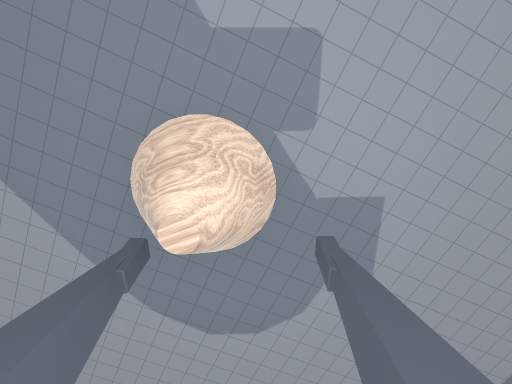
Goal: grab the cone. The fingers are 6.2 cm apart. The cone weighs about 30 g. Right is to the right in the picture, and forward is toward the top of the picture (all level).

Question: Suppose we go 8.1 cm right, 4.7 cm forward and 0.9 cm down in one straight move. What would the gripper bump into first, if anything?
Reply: The cone
